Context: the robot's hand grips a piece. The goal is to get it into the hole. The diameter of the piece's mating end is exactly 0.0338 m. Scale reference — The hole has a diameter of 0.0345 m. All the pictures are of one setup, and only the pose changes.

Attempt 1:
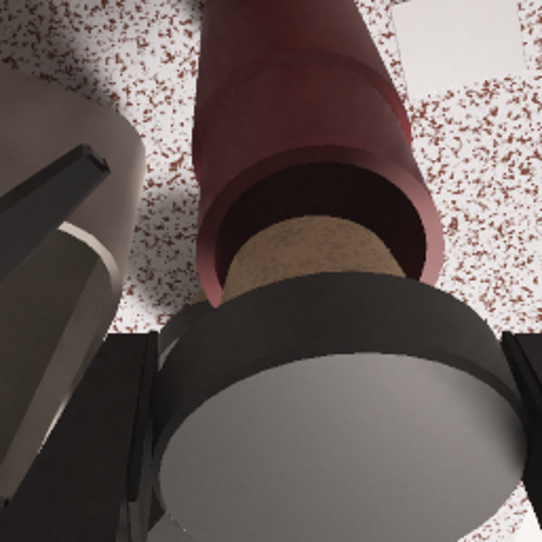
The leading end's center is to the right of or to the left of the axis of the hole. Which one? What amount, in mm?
Left, 2.1 mm

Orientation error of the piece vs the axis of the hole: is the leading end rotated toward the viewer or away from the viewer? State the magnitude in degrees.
Toward, 9°
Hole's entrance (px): (319,255)
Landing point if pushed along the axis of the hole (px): (307,261)

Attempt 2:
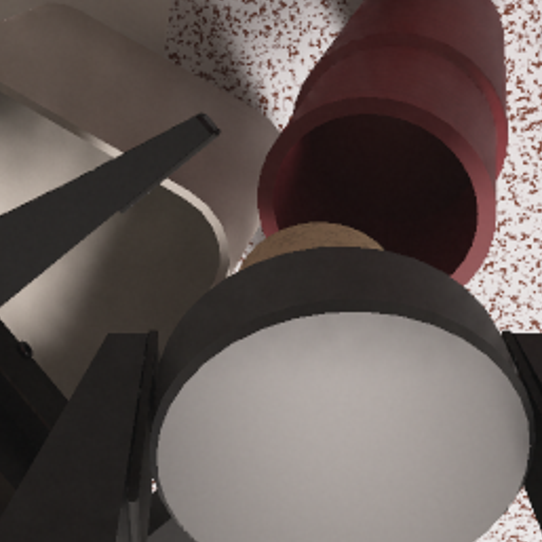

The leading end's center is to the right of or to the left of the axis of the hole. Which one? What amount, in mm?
Left, 4.1 mm

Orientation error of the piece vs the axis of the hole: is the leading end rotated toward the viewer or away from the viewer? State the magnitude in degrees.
Toward, 1°
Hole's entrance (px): (371,210)
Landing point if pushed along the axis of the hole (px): (332,249)
